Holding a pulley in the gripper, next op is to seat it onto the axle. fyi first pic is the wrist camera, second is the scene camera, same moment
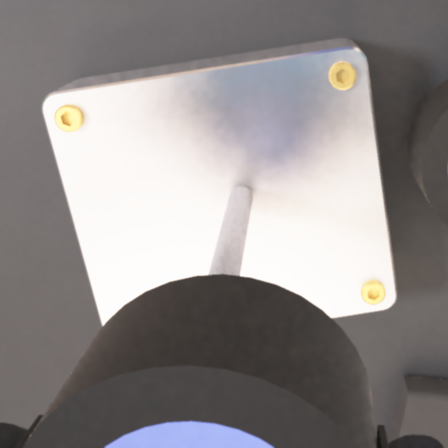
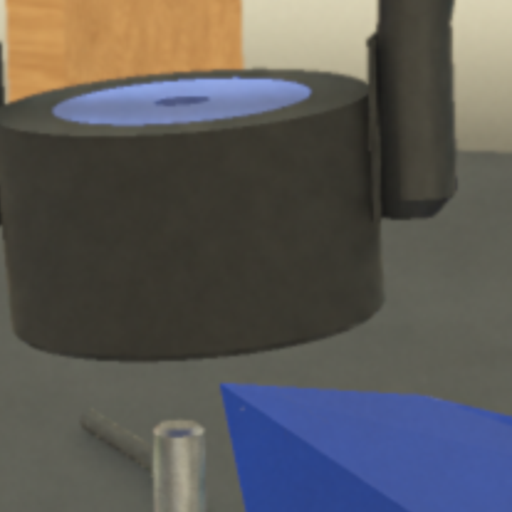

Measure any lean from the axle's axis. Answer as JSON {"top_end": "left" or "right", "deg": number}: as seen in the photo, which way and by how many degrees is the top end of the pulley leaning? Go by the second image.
{"top_end": "left", "deg": 3}
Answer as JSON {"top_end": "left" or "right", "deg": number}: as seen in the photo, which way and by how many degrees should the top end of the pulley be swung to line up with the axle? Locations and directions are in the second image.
{"top_end": "right", "deg": 3}
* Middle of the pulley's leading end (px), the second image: [199, 319]
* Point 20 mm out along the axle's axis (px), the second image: [173, 224]
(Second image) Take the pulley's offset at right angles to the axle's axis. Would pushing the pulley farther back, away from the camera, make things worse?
No
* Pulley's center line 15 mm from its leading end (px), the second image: [187, 165]
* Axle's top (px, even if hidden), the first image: [212, 327]
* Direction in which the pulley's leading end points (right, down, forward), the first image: [0.00, -0.31, 0.95]
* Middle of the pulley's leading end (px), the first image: [226, 406]
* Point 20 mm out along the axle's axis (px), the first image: [194, 412]
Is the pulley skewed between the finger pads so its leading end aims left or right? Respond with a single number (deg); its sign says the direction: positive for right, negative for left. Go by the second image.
2
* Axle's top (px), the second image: [178, 424]
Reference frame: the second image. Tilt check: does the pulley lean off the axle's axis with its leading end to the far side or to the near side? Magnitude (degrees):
Near side, 1 degree
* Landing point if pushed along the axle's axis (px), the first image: [233, 358]
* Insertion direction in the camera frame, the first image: [-0.06, -0.32, 0.95]
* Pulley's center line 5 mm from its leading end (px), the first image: [220, 430]
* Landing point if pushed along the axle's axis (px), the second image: [202, 436]
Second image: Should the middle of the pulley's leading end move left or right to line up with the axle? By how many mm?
Left, 2.3 mm
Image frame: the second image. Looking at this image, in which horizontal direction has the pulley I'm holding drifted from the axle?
To the right.
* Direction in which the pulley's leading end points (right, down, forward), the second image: [0.06, 0.97, 0.22]
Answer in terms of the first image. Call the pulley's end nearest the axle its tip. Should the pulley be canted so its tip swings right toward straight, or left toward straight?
Left
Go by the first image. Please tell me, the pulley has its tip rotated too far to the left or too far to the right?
Too far to the right.
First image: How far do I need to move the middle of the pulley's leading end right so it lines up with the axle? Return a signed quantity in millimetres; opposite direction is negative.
-3.5
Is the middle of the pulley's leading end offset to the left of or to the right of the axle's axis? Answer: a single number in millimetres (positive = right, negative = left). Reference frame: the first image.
3.5
